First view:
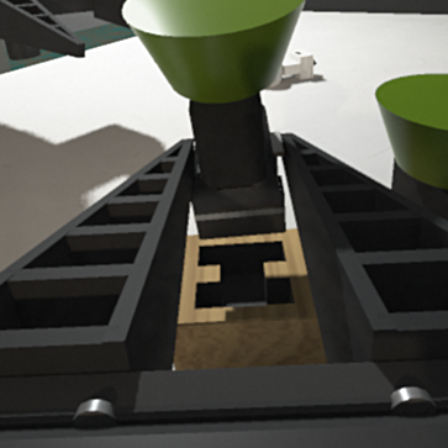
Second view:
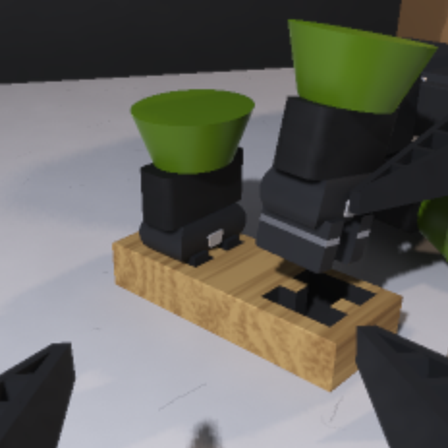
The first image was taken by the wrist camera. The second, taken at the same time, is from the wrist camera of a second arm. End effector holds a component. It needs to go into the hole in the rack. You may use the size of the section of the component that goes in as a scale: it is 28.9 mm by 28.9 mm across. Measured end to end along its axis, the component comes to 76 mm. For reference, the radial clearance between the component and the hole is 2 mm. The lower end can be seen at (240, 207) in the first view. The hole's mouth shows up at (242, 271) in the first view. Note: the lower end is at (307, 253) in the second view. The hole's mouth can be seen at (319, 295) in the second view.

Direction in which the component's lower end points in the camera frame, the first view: [0.11, 0.80, 0.59]
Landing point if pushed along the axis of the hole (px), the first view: (244, 254)

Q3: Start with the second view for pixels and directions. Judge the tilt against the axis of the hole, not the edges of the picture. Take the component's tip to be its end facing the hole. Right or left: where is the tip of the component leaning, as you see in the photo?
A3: left

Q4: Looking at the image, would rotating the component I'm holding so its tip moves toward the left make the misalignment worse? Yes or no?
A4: Yes
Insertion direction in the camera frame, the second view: [0.01, 0.82, 0.57]

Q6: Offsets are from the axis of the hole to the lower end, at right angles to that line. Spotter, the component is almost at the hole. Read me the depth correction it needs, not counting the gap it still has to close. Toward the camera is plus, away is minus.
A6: -7.1 mm

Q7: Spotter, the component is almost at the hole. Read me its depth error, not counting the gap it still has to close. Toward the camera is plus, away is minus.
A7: +7.1 mm
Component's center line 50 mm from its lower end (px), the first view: (225, 84)
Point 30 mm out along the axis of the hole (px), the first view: (237, 200)
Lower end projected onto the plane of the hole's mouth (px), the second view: (303, 303)

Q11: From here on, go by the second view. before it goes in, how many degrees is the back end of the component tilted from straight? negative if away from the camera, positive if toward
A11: -9°

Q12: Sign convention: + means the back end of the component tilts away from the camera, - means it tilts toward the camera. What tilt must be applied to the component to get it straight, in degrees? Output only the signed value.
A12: -9
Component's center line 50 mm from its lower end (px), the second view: (342, 116)

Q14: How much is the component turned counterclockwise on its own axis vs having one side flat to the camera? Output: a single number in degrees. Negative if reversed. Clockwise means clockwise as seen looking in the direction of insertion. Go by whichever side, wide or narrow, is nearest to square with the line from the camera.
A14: -30
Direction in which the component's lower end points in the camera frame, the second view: [-0.16, 0.88, 0.46]
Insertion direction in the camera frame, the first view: [0.07, 0.91, 0.41]
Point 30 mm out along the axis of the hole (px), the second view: (326, 225)
